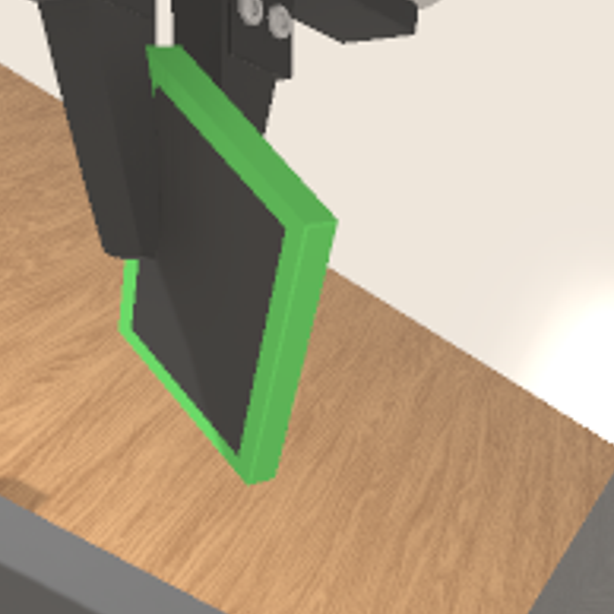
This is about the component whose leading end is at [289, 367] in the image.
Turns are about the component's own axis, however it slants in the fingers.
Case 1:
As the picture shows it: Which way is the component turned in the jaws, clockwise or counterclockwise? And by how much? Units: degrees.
17° counterclockwise
